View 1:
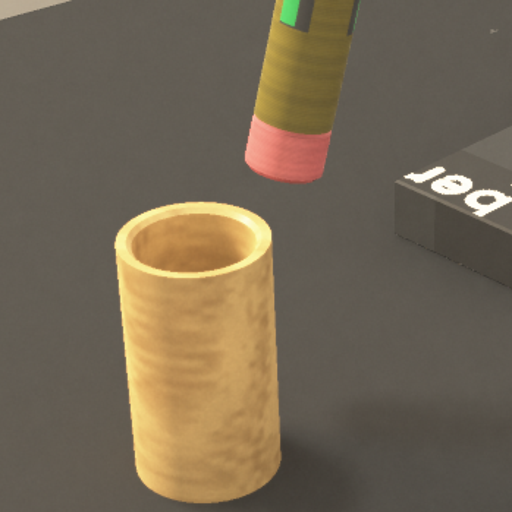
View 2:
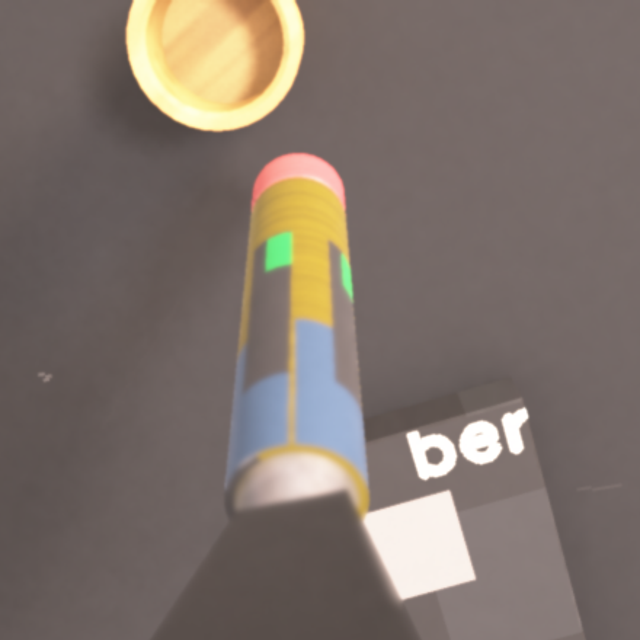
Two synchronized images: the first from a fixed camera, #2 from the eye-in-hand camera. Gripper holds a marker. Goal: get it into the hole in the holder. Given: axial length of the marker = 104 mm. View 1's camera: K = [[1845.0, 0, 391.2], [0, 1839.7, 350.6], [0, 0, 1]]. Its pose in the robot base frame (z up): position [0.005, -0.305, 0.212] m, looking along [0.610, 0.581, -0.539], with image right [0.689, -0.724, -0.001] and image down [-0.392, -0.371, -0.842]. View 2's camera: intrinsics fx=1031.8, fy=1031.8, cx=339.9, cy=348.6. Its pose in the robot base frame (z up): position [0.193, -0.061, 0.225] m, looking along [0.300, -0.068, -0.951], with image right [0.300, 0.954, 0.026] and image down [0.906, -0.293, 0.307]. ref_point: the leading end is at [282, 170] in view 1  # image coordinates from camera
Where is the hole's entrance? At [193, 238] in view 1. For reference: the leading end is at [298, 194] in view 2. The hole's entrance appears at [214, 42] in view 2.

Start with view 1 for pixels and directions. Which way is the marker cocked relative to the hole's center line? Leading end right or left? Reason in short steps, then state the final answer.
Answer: Leading end at [282, 170]
30 mm back along its center line: [314, 20]
If it were straight, that would be at [277, 23]
The difference has a component of 37.5 px right
At about 5.46 px/mm, that's 37.5 / 5.46 = 6.9 mm
Its rear end leans asin(6.9 / 30) = 13° that way, so its leading end points left
So: Left
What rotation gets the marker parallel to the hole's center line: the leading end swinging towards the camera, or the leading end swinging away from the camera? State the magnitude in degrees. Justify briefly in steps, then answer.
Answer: If it were straight, the marker would be seen about 63° from end-on
It's seen about 70° from end-on
Its rear end leans 70 - 63 = 7° away from the camera, so its leading end points towards the camera
So: Away, 7°
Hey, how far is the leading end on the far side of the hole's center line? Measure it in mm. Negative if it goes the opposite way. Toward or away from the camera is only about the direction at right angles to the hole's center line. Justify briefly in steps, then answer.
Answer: Leading end at [282, 170], hole at [193, 238]
Gap along the axis ≈ 1.8 mm
Pushed straight in, it lands at [283, 178]
Its miss has a component of 56.0 px away from the camera
Scale that way ≈ 2.53 px/mm
Offset = 56.0 / 2.53 = 22.1 mm
So: +22.1
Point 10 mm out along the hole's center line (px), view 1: [190, 189]
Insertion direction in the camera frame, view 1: [0.00, 0.84, 0.54]
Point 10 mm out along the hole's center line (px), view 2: [208, 43]
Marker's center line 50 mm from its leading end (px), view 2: [297, 355]
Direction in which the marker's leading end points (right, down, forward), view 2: [-0.03, -0.54, 0.84]
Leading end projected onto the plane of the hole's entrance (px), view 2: [298, 192]
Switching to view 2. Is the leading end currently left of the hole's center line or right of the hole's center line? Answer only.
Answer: Right
